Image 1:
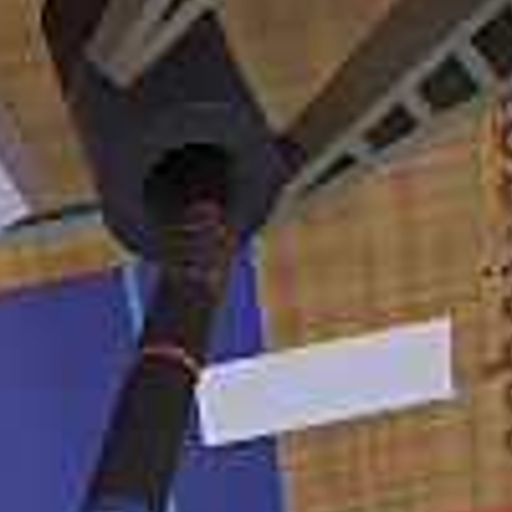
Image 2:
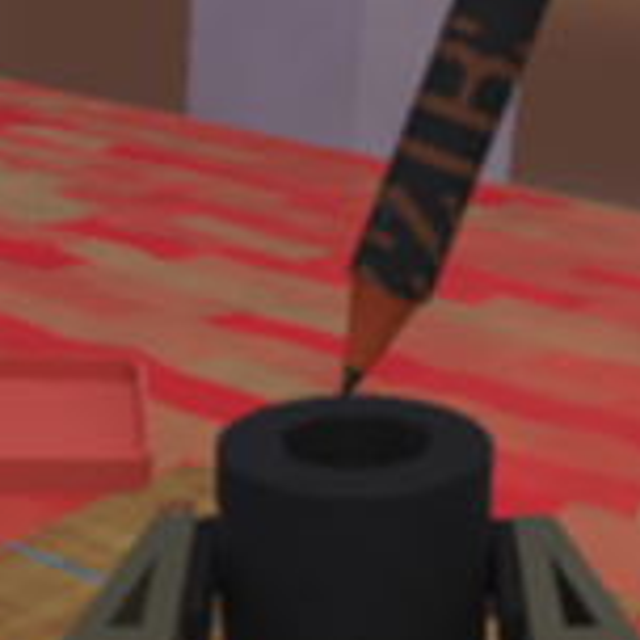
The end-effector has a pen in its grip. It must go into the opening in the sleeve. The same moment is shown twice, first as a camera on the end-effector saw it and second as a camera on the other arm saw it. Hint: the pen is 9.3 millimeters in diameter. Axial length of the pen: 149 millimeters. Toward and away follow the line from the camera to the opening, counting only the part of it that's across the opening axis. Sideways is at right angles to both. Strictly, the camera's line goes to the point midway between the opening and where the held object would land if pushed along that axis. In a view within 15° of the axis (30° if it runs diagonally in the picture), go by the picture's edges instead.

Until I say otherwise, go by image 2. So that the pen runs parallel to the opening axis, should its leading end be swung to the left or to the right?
right

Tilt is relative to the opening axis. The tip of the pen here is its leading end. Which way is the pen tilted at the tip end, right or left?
Left

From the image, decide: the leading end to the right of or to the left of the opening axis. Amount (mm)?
left, 0.9 mm

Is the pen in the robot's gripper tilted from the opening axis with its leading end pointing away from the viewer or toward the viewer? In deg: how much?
toward, 8°

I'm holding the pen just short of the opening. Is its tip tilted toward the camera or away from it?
Toward the camera.
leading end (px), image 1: (213, 204)
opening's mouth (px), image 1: (193, 188)
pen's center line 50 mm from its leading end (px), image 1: (173, 339)
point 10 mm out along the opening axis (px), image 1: (207, 222)
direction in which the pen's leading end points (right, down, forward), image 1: [0.16, -0.51, 0.85]
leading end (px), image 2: (345, 394)
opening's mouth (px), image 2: (354, 438)
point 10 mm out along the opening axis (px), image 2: (354, 351)
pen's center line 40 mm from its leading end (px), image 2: (487, 35)
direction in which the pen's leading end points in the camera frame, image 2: [-0.36, 0.92, 0.16]
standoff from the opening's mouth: 5.7 mm
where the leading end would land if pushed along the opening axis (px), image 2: (345, 444)
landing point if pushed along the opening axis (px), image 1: (205, 185)
